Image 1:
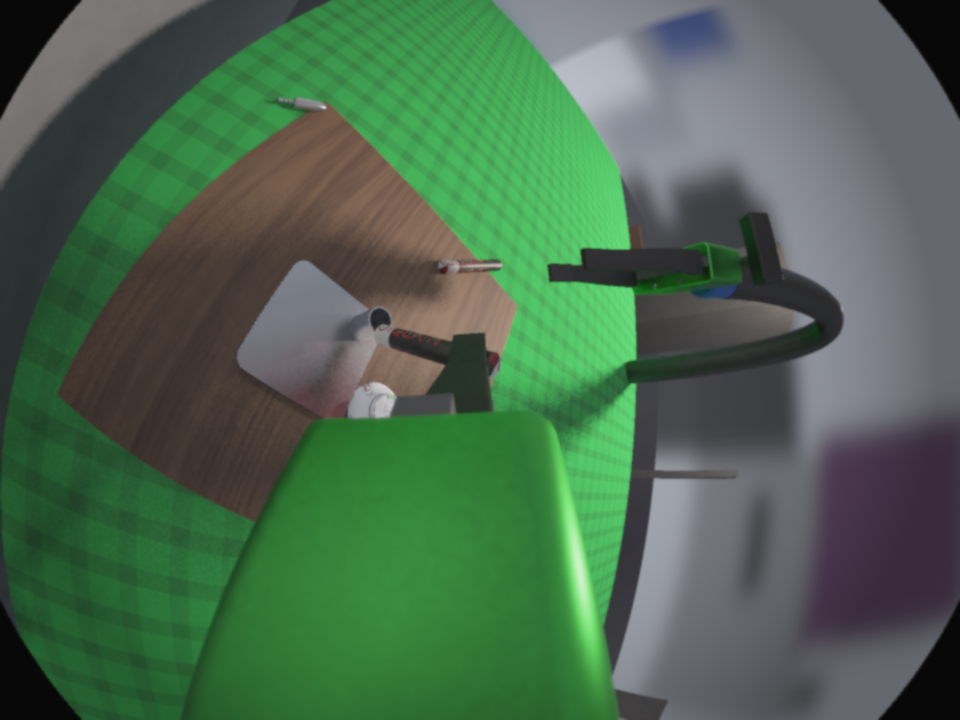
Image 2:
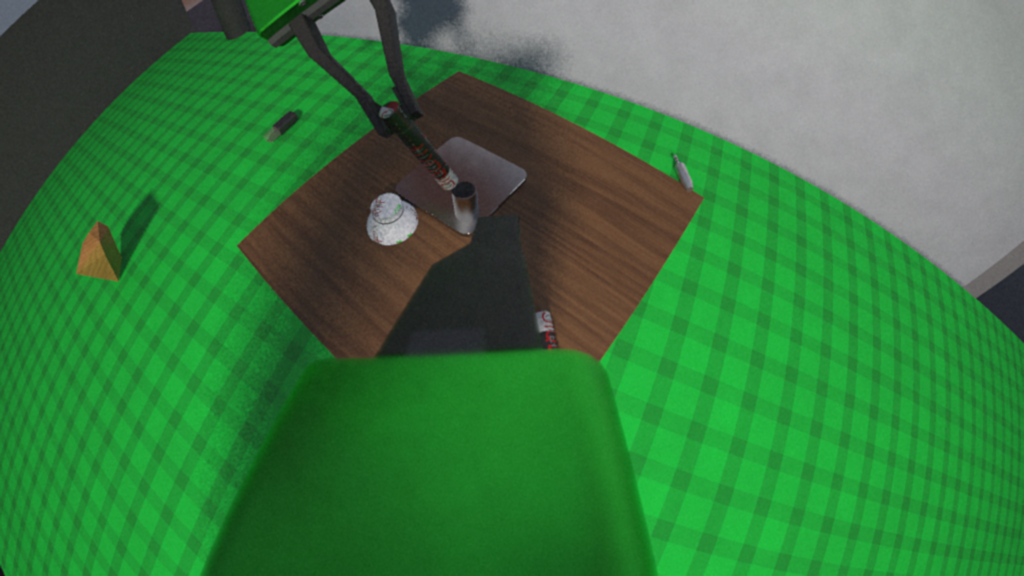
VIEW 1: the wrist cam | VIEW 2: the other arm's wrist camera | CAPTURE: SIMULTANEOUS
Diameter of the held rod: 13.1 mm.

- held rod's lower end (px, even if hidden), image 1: (380, 334)
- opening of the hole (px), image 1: (380, 320)
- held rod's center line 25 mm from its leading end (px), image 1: (407, 342)
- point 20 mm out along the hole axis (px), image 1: (397, 313)
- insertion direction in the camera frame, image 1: [-0.74, 0.10, 0.66]
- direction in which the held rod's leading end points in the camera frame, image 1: [-0.82, -0.22, 0.53]
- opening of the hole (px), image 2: (464, 189)
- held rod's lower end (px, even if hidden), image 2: (450, 183)
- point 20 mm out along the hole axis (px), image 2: (462, 170)
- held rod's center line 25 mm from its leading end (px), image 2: (434, 164)
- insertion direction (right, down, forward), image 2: [-0.03, 0.46, 0.89]
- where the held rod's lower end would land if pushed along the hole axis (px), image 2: (451, 186)
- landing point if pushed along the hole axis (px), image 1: (378, 335)

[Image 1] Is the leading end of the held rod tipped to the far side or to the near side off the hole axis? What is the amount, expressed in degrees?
2 deg to the near side

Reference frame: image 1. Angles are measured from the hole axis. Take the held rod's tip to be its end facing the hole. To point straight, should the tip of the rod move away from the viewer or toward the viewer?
away

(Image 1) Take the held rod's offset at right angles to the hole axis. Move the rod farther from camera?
Yes

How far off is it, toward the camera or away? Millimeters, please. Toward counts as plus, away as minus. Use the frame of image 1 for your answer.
+5.6 mm

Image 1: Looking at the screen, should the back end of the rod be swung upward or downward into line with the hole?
upward

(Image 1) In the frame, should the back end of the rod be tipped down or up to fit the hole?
up
